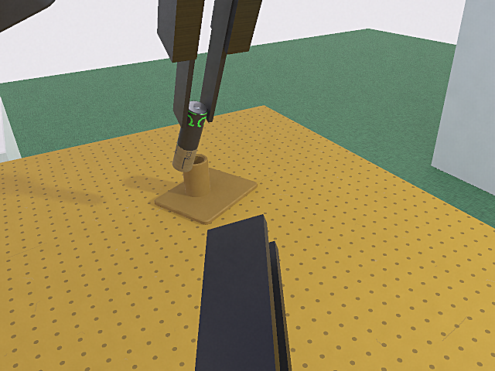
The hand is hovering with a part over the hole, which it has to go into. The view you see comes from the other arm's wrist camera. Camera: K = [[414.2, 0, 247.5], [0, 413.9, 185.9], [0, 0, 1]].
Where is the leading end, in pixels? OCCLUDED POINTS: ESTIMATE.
(182, 165)

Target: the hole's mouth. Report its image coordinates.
(194, 159)

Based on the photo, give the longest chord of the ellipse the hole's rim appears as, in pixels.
19 px

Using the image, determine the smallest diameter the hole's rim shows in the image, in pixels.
8 px

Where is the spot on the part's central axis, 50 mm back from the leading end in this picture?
(197, 107)

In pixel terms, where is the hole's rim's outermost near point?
(195, 163)

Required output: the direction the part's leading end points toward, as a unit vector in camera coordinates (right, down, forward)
[-0.29, 0.70, 0.65]

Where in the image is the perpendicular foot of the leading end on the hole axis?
(192, 144)

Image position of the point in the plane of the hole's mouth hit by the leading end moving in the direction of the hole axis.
(184, 181)

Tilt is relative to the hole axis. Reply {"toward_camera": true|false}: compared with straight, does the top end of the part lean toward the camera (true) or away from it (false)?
{"toward_camera": true}

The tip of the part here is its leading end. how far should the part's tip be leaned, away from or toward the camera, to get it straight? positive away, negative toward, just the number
-16°

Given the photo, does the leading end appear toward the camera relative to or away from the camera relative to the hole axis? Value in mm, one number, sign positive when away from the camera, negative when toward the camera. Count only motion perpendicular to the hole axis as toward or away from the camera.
-35.1

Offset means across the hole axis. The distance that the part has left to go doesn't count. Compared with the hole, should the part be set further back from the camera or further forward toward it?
Further back

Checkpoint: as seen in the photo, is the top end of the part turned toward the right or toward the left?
right

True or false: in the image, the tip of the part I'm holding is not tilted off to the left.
False
